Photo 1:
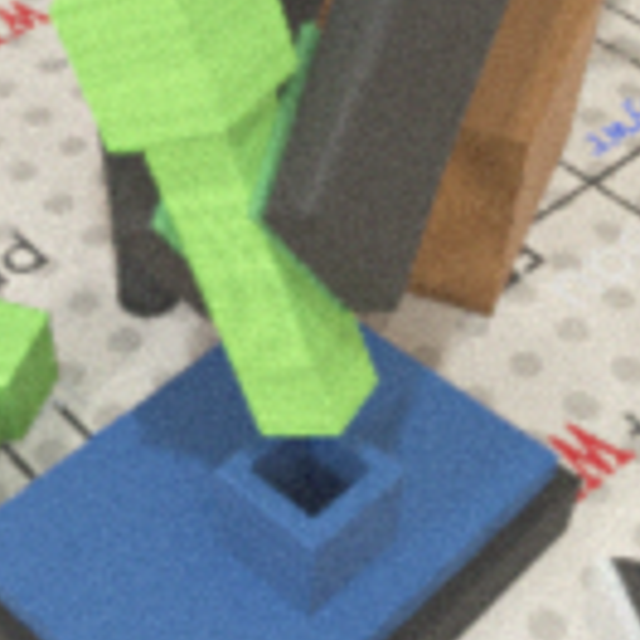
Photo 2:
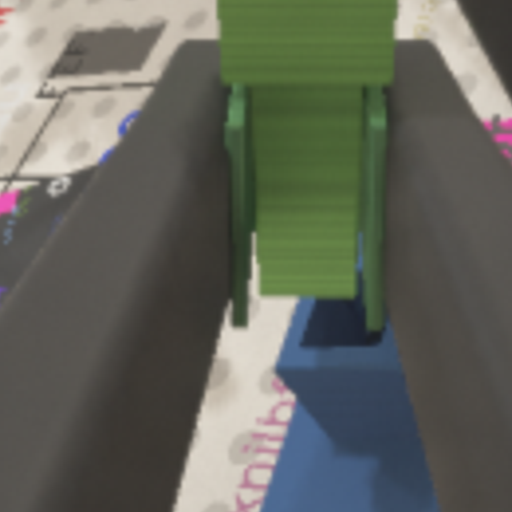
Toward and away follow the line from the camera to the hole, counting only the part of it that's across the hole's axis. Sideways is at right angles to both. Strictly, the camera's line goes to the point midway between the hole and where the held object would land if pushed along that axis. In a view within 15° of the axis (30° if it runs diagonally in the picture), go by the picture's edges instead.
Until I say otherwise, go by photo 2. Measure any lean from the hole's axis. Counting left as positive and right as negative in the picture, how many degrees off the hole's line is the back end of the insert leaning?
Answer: -20.3°
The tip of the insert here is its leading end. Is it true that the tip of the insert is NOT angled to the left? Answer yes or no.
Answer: no
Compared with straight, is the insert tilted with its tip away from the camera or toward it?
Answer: It's tilted with its tip away from the camera.
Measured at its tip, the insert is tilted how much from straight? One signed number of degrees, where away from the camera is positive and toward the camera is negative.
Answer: +19.6°
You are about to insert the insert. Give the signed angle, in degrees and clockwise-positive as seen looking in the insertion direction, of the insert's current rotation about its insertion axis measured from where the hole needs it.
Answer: -16.9°
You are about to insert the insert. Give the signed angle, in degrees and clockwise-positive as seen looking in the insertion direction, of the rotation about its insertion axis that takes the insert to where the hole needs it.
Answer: +16.9°
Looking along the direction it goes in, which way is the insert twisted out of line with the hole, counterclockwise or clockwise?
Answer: It's twisted 16.9° counterclockwise out of line.
